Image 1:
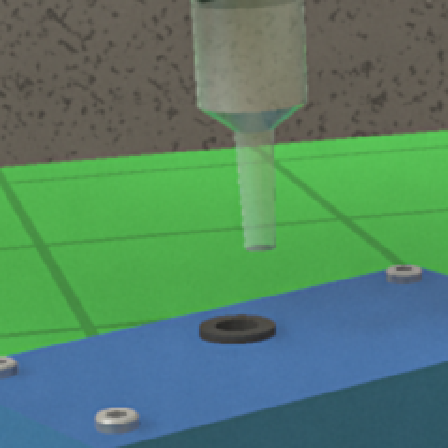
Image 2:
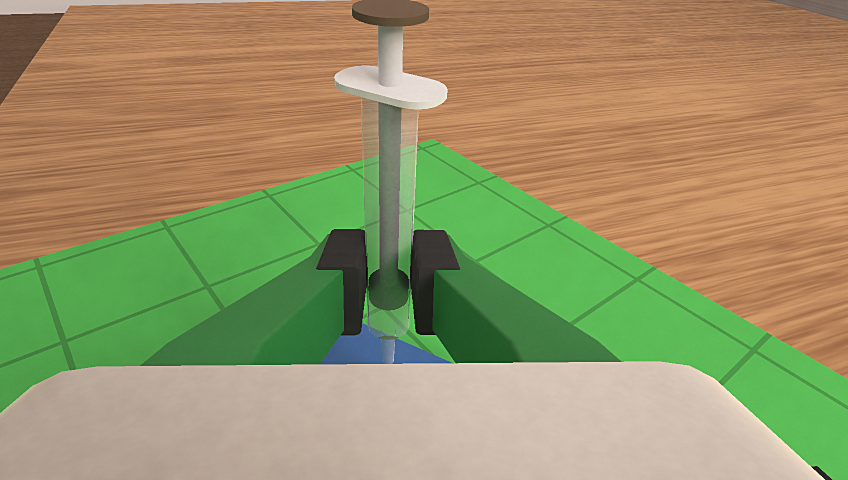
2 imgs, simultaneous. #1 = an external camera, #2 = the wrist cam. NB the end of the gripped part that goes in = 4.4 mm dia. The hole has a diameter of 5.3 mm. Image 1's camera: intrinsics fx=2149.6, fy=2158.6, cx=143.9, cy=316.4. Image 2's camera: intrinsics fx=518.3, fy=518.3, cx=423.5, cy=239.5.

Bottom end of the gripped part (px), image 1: (260, 248)
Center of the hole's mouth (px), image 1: (236, 325)
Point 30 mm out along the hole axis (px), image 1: (227, 76)
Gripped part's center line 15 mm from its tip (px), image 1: (253, 119)
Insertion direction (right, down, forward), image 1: [0.05, 0.96, 0.27]
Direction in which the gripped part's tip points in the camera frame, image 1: [0.07, 0.97, 0.25]
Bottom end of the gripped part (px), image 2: (388, 360)
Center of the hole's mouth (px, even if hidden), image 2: (376, 394)
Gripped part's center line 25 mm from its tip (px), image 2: (388, 304)
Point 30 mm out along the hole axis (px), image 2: (376, 329)
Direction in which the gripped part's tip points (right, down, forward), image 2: [-0.05, 0.79, 0.61]
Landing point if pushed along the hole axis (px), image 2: (387, 382)
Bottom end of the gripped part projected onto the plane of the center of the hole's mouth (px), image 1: (263, 336)
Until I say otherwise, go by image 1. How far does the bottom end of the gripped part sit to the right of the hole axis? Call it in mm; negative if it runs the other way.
3
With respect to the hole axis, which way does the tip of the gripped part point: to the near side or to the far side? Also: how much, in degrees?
Near side, 1°
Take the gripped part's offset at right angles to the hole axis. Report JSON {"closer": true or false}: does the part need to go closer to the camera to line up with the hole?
{"closer": false}
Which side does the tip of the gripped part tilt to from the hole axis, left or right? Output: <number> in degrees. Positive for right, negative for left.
1
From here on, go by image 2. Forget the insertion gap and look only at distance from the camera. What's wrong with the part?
Too far from the camera.
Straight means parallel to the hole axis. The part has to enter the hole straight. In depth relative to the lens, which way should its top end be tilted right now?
Away from the lens
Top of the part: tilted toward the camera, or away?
Toward
